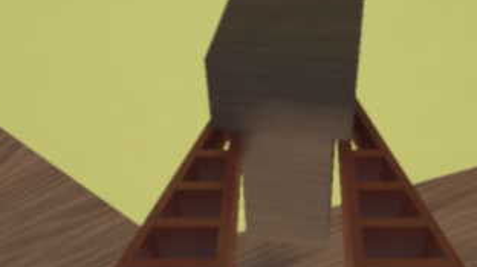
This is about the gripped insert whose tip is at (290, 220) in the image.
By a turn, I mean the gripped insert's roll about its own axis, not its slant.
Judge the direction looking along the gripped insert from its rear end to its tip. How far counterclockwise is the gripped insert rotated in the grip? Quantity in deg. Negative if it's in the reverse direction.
-8
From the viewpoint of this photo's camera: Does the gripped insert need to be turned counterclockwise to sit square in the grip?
yes
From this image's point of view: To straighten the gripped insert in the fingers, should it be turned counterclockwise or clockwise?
counterclockwise
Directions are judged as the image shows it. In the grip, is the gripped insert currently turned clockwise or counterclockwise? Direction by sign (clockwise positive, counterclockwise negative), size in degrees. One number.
8
